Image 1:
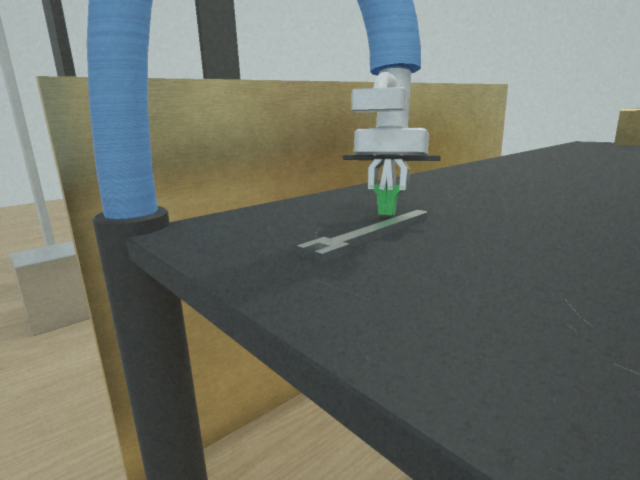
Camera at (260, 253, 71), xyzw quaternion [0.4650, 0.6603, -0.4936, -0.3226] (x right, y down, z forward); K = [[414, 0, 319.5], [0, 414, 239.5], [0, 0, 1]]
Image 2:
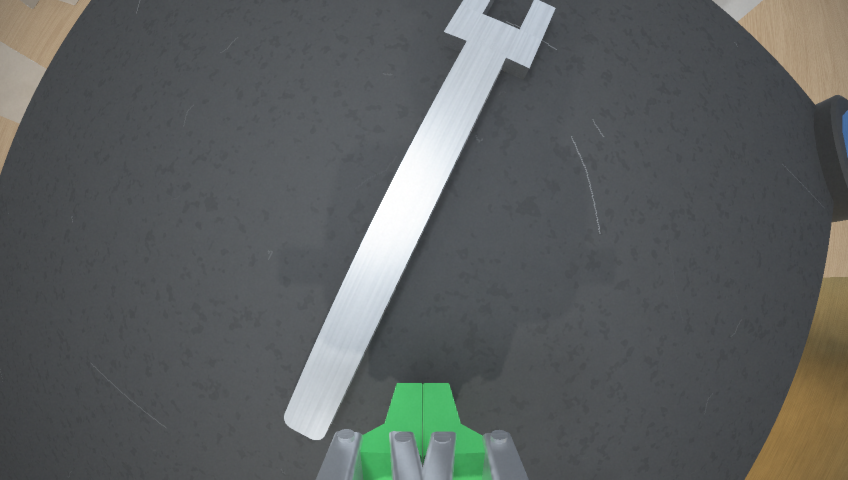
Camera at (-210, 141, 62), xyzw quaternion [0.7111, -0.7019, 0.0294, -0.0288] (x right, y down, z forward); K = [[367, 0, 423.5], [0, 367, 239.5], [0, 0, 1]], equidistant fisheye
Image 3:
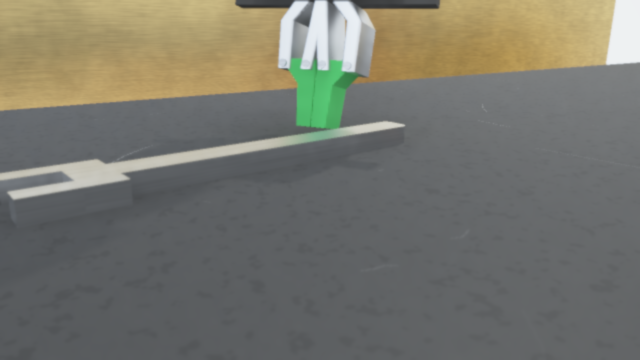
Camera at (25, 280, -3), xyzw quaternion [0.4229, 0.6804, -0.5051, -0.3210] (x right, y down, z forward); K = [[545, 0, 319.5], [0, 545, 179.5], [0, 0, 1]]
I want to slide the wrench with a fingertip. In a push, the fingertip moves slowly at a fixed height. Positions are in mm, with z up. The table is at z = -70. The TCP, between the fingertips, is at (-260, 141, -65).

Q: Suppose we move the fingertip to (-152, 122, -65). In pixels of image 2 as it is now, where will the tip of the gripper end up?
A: (478, 113)

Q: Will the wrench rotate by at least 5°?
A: No
